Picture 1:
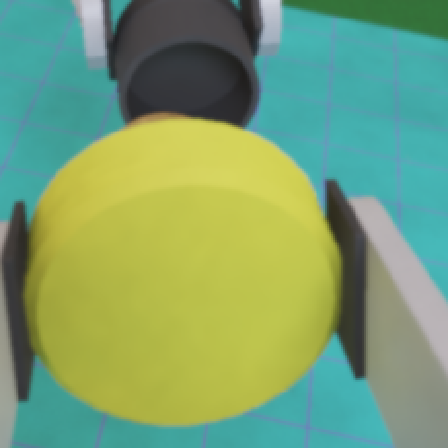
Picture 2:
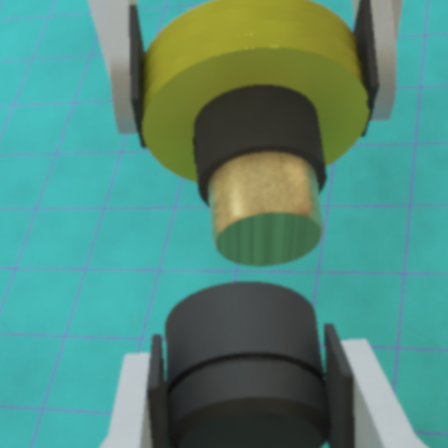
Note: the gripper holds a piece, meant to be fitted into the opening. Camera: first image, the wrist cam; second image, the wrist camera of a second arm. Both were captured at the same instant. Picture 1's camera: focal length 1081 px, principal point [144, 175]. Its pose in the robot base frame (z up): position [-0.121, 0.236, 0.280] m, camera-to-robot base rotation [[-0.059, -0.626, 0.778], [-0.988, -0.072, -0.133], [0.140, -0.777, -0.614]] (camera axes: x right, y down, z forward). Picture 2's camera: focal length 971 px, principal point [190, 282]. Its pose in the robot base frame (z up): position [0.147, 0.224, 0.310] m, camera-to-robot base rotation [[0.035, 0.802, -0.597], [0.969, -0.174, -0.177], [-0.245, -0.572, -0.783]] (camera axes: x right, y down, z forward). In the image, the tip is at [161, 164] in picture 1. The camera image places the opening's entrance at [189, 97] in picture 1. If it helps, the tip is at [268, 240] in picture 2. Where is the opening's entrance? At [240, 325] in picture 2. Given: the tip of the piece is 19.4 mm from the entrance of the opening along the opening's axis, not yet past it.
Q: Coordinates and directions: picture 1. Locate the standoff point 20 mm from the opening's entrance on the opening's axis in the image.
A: [200, 159]

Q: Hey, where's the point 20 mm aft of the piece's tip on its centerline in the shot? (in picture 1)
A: [172, 225]

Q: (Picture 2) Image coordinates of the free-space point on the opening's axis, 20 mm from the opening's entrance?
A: [233, 237]

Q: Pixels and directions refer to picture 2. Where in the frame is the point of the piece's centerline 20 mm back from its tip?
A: [258, 155]

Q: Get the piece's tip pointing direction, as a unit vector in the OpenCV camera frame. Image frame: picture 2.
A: [0.06, 0.88, -0.47]

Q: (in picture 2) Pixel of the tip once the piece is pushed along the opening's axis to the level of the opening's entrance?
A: [277, 325]

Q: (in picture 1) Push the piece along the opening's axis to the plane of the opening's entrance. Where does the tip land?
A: [154, 103]

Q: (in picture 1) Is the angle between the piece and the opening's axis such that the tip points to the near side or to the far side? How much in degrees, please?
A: 7.0 deg to the far side

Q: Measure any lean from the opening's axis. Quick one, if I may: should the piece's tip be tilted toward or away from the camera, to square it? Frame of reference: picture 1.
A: Toward

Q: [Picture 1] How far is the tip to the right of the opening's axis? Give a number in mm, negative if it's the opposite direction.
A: -7

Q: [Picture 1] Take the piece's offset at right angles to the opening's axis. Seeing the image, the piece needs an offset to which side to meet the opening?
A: The right

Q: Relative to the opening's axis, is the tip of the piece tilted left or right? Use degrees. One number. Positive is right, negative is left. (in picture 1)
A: -1.4

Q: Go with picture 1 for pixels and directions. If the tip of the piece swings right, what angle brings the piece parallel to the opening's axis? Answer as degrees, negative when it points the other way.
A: 1.4
